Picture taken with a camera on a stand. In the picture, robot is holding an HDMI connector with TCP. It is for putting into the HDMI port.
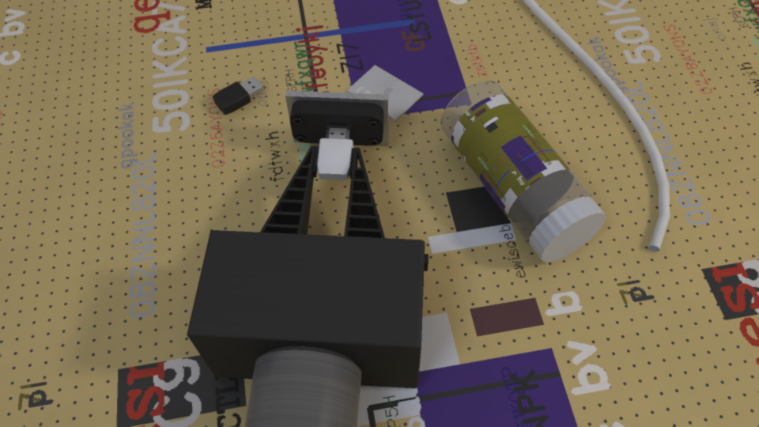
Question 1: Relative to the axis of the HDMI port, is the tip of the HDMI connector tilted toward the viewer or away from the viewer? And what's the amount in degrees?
Toward, 3 deg

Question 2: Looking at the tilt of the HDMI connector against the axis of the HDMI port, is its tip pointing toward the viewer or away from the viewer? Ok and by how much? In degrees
Toward, 3 deg

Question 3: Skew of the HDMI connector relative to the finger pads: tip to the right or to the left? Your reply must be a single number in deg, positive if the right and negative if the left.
0
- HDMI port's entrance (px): [338, 125]
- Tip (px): [338, 130]
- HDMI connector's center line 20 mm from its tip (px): [335, 157]
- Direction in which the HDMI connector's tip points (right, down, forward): [0.06, -0.87, 0.49]
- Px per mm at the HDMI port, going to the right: 1.7
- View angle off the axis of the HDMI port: 51 deg
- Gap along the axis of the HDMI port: 2.6 mm
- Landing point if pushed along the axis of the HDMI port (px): [338, 126]
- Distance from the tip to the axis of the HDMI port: 1.0 mm
